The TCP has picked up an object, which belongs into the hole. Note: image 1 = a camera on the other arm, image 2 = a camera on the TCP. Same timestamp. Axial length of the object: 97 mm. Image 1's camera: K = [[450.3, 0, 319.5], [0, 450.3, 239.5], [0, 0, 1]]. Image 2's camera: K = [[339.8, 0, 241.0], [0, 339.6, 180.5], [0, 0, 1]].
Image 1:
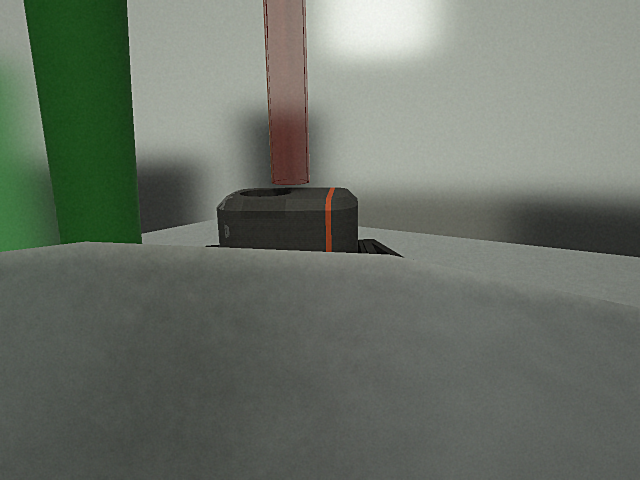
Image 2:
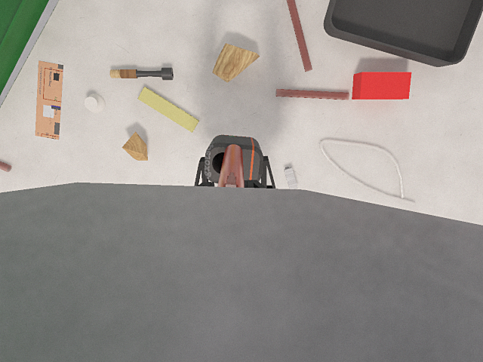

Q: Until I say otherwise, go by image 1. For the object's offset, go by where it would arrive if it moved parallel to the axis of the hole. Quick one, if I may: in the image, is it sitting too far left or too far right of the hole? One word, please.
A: right
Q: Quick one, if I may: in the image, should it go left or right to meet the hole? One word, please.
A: left
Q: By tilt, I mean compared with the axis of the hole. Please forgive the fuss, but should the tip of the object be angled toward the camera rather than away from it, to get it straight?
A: Yes
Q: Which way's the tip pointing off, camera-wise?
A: Away from the camera.
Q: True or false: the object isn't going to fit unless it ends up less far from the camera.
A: True
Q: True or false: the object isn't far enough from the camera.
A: False
